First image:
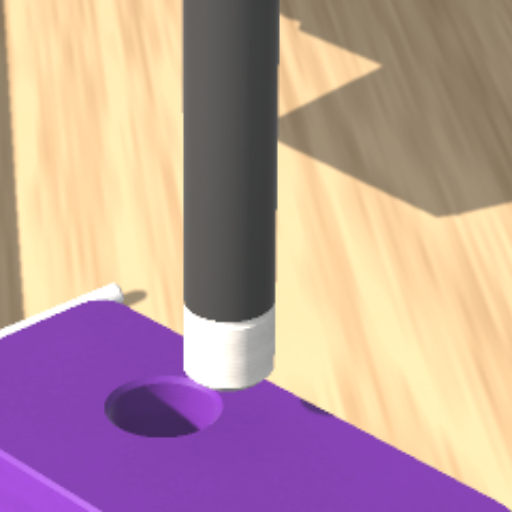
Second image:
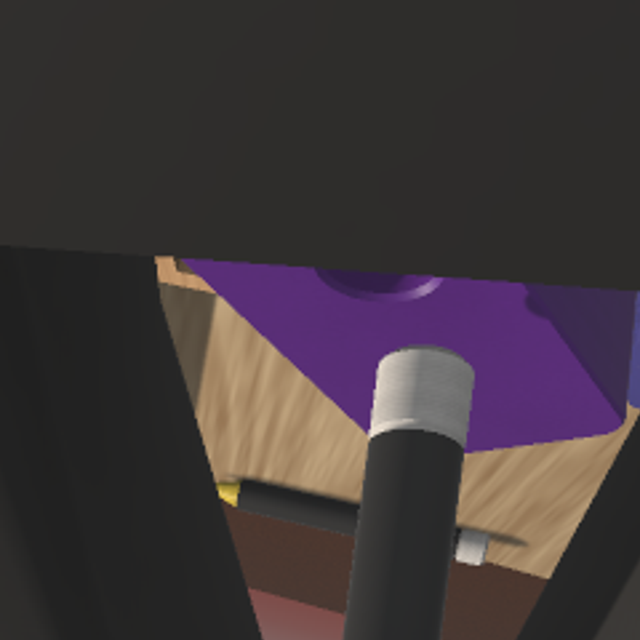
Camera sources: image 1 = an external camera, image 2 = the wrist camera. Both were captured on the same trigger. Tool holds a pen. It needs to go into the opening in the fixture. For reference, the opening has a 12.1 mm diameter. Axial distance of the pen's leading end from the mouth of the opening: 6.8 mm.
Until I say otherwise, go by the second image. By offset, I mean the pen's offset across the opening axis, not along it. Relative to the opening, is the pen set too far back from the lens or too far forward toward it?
Too far back from the lens, 6 mm.
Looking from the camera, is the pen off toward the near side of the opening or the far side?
Far side
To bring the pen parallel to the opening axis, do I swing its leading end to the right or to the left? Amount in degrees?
Left, 1°
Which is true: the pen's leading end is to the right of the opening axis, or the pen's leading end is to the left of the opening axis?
Right
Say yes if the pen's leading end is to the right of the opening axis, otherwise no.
Yes
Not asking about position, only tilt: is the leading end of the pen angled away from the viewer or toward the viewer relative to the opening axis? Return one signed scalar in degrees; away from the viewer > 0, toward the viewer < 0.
-1
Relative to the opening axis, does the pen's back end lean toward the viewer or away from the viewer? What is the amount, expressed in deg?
Away, 1°
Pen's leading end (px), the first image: [229, 371]
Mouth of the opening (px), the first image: [163, 405]
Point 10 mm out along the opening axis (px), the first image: [164, 329]
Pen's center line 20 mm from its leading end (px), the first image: [230, 213]
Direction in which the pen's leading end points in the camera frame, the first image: [-0.05, 0.92, 0.38]
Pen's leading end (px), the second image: [427, 363]
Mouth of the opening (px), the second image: [379, 268]
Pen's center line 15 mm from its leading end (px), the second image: [409, 501]
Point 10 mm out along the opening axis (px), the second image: [369, 361]
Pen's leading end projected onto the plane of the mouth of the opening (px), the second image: [433, 301]
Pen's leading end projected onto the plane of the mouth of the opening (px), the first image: [228, 424]
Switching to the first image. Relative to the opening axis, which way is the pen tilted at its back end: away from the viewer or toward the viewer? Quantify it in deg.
Toward, 2°
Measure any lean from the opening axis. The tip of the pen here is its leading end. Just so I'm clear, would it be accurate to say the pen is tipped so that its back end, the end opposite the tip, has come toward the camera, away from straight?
Yes
